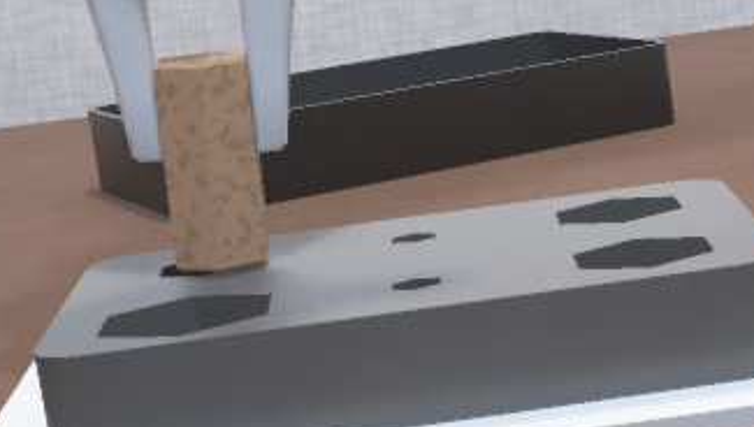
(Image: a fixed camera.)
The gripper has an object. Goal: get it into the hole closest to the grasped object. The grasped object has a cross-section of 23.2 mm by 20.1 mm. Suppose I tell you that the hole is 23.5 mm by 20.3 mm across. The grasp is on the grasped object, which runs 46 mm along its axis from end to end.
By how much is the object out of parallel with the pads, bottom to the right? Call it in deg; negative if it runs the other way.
0

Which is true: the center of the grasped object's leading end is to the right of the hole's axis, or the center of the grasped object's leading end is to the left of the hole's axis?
right

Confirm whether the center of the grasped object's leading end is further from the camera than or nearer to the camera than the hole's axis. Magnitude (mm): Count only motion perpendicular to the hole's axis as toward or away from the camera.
Unclear from this view: probably between 13 mm nearer and 0 mm. A closer look or another angle would help.
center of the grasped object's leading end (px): (224, 262)
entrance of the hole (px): (205, 266)
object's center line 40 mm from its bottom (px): (203, 86)
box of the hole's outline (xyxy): [159, 255, 251, 277]
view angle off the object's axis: 79 deg
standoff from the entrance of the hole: 2 mm
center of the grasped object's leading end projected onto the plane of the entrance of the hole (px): (225, 269)
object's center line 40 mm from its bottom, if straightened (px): (195, 87)
